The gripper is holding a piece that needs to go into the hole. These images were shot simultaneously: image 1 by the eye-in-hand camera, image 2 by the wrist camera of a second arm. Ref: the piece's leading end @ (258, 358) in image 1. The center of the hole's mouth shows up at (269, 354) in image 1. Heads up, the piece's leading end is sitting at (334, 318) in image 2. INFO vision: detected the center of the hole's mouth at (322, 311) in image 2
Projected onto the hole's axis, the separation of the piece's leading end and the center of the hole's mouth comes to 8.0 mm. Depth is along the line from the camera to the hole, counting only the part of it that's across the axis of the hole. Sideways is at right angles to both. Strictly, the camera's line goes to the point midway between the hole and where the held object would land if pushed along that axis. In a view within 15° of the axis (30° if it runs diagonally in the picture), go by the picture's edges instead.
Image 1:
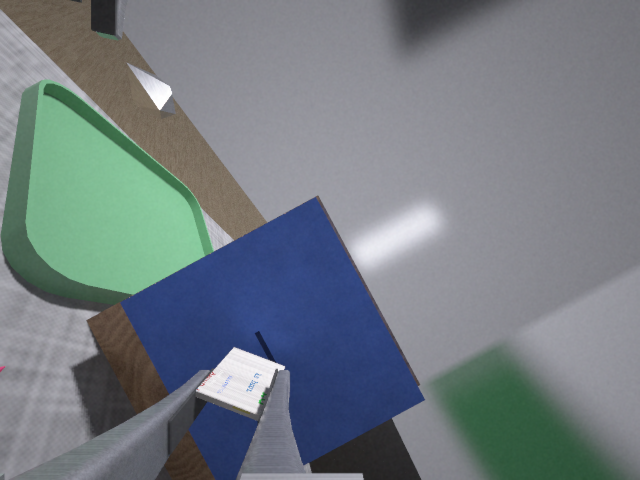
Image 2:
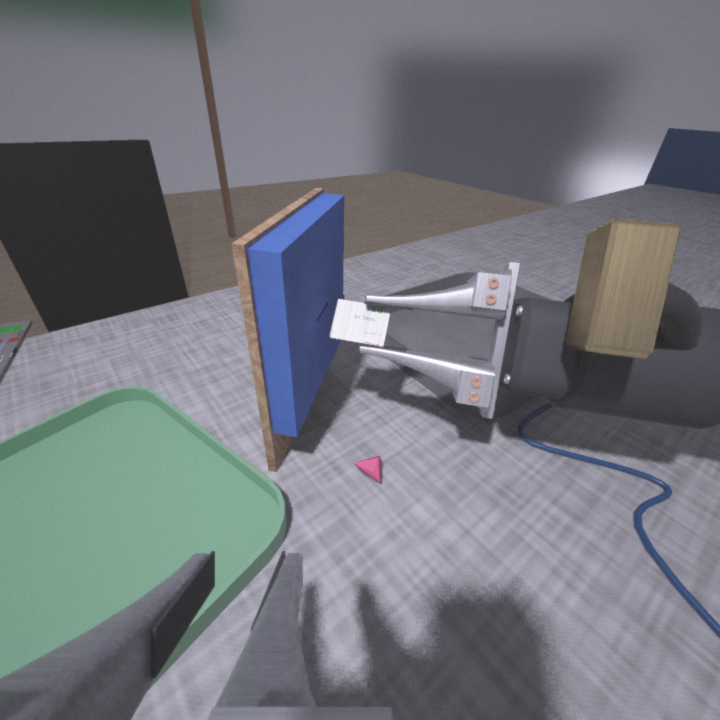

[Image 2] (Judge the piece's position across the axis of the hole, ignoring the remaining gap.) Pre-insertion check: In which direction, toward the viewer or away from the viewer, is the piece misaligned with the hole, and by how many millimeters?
Toward the viewer, 1.8 mm
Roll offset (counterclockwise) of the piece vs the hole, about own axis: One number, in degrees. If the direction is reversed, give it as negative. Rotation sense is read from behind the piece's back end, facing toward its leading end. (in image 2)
42
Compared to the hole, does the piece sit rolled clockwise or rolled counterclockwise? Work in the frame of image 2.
counterclockwise
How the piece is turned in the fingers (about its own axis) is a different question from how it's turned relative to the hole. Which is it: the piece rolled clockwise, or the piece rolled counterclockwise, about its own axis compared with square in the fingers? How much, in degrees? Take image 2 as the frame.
clockwise, 20 degrees
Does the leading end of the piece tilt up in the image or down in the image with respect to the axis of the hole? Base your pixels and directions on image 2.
up
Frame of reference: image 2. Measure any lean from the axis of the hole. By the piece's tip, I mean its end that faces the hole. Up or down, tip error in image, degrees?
Up 2°
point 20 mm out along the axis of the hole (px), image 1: (258, 378)
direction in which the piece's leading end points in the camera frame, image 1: [0.04, 0.00, 1.00]
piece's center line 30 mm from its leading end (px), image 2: (384, 326)
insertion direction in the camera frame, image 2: [-0.98, -0.14, 0.14]
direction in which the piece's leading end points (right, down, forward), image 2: [-0.97, -0.18, 0.13]
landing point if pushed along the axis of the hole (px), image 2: (321, 316)
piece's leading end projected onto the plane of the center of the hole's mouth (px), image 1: (262, 350)
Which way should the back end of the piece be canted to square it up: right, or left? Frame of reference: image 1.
It should be canted right.
